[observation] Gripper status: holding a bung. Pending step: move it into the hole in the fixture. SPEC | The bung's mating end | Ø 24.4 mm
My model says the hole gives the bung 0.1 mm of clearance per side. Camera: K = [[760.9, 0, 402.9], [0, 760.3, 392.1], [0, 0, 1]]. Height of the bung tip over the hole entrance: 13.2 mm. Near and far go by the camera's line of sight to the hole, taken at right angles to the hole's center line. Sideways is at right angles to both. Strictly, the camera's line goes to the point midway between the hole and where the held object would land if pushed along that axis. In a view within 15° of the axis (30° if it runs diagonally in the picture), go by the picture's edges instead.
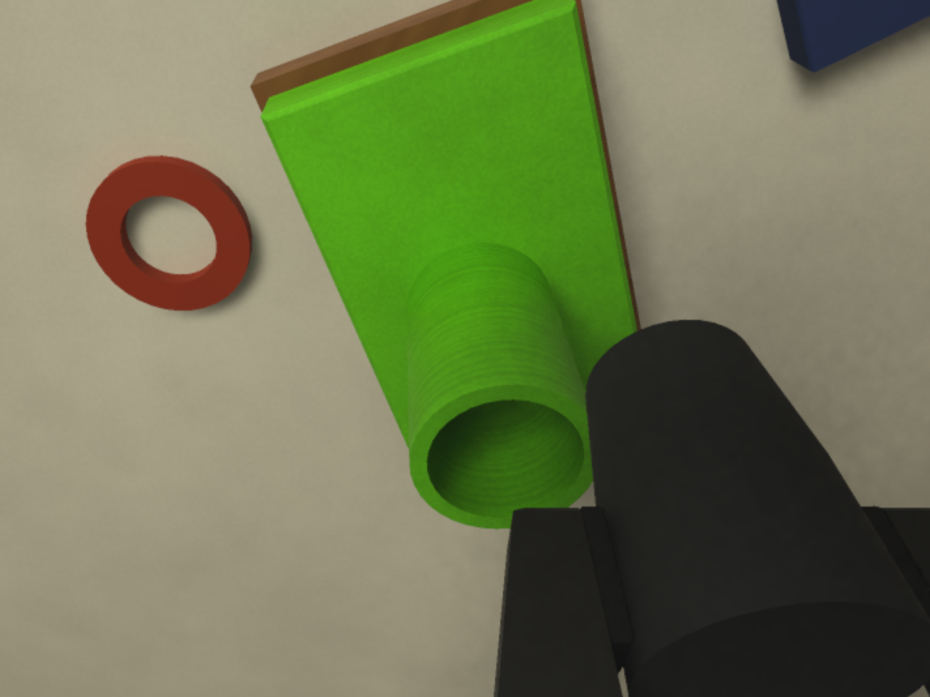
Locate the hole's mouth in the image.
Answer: (505, 462)

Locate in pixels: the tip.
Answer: (668, 384)

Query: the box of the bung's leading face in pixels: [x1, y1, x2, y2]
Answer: [585, 319, 753, 440]

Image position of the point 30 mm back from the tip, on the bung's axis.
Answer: (748, 597)

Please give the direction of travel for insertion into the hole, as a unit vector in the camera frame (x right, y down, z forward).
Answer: [-0.01, -0.59, 0.80]

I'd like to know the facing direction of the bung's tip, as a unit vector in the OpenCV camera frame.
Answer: [0.00, -0.68, 0.73]

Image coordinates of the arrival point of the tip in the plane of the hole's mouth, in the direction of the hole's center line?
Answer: (640, 328)

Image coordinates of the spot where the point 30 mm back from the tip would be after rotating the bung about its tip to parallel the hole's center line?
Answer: (761, 574)

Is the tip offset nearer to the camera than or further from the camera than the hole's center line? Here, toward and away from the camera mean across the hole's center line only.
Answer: nearer

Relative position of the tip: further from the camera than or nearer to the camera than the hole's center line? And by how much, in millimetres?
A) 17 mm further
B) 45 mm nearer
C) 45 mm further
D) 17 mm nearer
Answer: D

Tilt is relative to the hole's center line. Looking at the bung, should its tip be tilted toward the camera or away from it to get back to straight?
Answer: away

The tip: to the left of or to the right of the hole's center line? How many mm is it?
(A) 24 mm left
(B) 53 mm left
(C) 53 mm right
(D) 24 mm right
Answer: D

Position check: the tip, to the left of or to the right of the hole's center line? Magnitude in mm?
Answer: right, 24 mm
